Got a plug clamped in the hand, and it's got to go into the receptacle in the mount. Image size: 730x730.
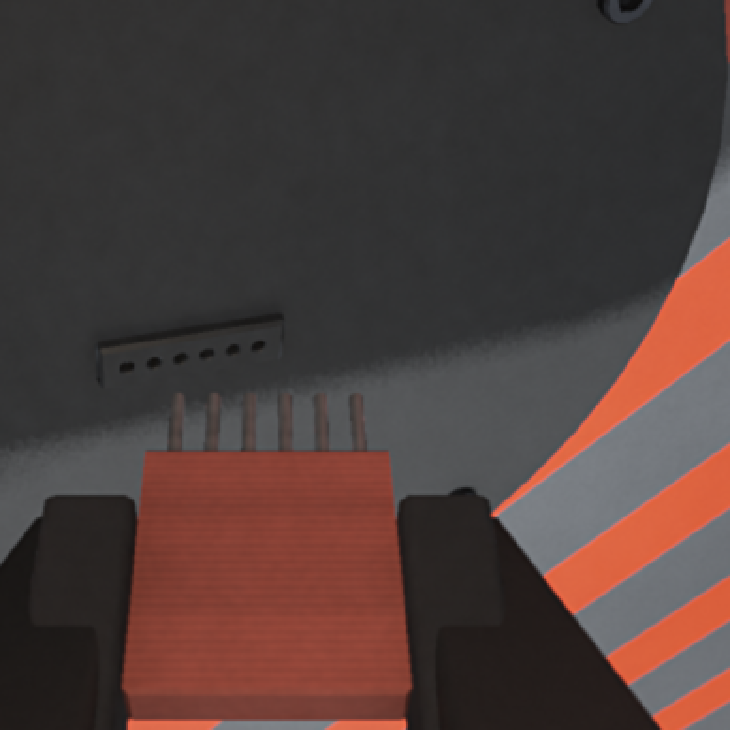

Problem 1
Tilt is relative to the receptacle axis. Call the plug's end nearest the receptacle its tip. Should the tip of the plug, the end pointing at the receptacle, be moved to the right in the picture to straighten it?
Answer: No
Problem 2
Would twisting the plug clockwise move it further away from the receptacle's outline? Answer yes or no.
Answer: No
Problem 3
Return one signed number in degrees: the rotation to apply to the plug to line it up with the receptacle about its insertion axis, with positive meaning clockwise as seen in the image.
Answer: 4.1
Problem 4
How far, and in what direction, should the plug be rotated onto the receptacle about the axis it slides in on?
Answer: 4.1 degrees clockwise
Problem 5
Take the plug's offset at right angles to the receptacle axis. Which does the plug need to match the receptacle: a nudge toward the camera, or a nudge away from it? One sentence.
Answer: It needs a nudge away from the camera.
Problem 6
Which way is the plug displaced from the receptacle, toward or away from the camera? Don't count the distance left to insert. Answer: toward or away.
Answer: toward
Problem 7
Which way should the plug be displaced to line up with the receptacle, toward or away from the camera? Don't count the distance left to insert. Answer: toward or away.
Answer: away
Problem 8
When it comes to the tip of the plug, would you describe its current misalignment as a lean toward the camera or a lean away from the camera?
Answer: Away
